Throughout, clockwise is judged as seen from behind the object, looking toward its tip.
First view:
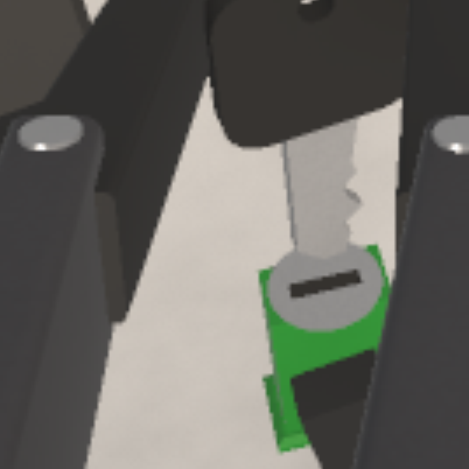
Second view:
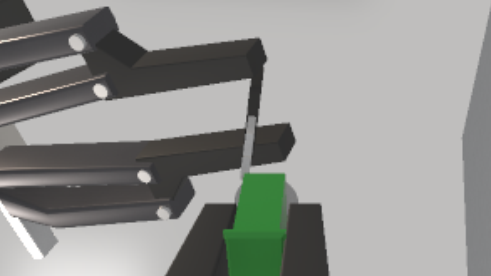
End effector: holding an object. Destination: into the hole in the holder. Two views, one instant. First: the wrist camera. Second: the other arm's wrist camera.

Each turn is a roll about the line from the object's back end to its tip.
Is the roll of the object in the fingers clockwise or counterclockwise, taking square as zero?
counterclockwise
